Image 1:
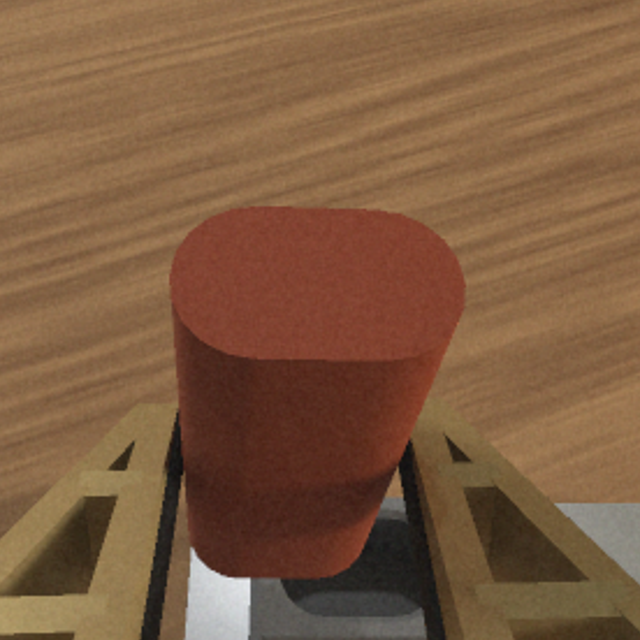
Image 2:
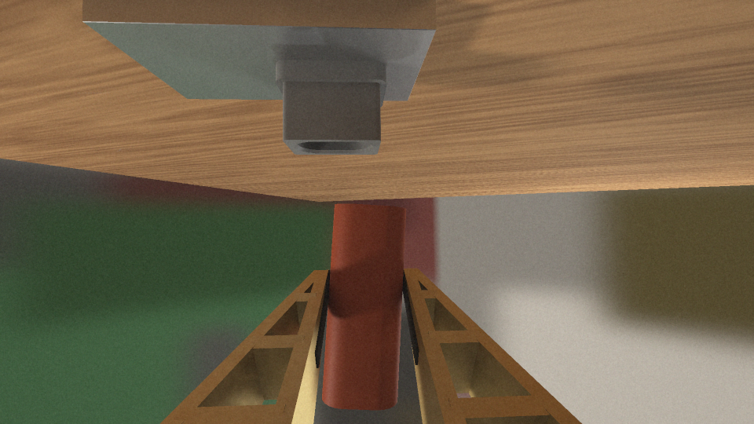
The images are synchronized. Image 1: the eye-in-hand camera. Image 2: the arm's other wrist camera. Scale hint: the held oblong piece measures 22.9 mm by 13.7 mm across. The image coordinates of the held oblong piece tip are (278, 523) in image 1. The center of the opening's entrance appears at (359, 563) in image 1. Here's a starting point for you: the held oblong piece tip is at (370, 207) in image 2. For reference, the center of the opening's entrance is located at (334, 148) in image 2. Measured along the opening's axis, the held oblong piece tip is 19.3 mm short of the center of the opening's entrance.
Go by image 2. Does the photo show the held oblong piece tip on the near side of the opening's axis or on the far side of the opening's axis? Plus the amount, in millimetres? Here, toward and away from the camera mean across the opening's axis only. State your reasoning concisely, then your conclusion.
Image 2: tip at (370, 207), opening at (334, 148)
Image 1: tip at (278, 523), opening at (359, 563)
Let g be the gap along the axis, d the offset away from image 2's camera, and s the offset to the right in image 2
s ≈ 11.3 mm
In image 2 it looks 18.3 mm out along the axis: 0.97 g + 0.23 d - 0.01 s = 18.3
In image 1 it looks 3.0 mm out along the axis: 0.32 g + 0.93 d - 0.16 s = 3.0
Solving: g = 19.3 mm, d = -1.5 mm
So: near side, 1.5 mm

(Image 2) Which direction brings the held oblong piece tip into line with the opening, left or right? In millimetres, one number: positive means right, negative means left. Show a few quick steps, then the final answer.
Tip at (370, 207), opening at (334, 148)
Gap along the axis ≈ 19.3 mm
Pushed straight in, it lands at (369, 147)
Its miss has a component of 35.2 px right
Scale that way ≈ 3.11 px/mm
Offset = 35.2 / 3.11 = 11.3 mm
So: -11.3

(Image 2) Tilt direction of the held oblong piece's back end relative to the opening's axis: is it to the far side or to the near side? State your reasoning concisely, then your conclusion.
If it were straight, the held oblong piece would be seen about 87° from end-on
It's seen about 84° from end-on
Its back end leans 87 - 84 = 3° to the near side, so its tip points to the far side
So: near side

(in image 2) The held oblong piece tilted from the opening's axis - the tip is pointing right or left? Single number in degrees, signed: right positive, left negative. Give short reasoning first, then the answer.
Tip at (370, 207)
50 mm back along its center line: (361, 369)
If it were straight, that would be at (372, 366)
The difference has a component of 11.6 px left
At about 3.24 px/mm, that's 11.6 / 3.24 = 3.6 mm
Its back end leans asin(3.6 / 50) = 4° that way, so its tip points right
So: 4
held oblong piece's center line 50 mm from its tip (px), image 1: (310, 331)
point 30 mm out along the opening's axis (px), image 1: (372, 480)
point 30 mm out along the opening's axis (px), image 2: (335, 241)
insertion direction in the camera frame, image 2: [-0.01, -1.00, 0.04]
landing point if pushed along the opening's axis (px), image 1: (280, 572)
